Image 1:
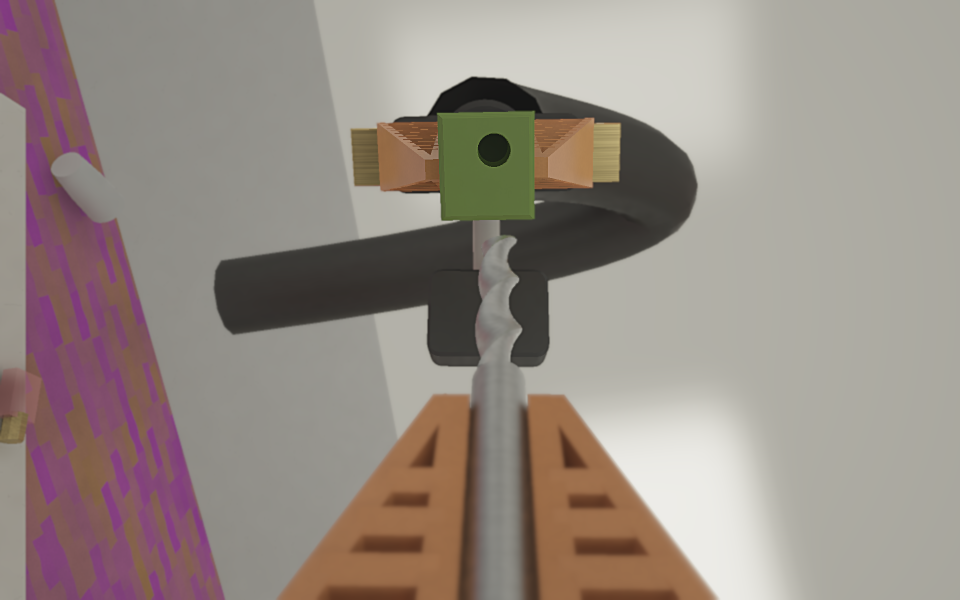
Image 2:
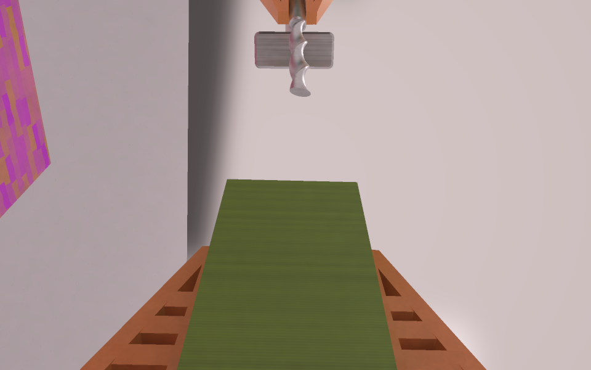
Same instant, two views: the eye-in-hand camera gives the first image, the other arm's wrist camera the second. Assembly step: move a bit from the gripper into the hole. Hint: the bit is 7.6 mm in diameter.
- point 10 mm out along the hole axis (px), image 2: (299, 223)
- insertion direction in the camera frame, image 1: [0.00, -0.25, 0.97]
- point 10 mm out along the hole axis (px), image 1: (494, 152)
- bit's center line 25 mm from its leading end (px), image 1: (498, 296)

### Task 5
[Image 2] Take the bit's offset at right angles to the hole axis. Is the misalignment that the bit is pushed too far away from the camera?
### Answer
No

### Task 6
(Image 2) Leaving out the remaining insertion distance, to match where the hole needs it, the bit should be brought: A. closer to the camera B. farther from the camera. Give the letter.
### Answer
B

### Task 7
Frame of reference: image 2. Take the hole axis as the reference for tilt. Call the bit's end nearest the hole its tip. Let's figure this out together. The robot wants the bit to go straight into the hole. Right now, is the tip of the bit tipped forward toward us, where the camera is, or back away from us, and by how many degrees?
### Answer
Back away from us, 12.1 degrees.
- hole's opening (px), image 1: (493, 150)

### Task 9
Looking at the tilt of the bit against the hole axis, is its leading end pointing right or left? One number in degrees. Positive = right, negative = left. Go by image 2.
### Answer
+1.0
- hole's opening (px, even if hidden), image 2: (299, 248)
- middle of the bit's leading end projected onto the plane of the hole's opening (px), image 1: (494, 206)

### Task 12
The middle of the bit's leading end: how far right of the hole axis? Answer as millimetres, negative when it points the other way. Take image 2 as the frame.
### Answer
+0.4
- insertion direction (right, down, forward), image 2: [-0.01, 0.54, -0.84]
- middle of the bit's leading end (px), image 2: (300, 92)
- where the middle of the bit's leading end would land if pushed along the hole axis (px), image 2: (301, 193)
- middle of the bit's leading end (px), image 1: (498, 243)
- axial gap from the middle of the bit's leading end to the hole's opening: 62.5 mm
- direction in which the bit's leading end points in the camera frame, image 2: [0.01, 0.71, -0.71]
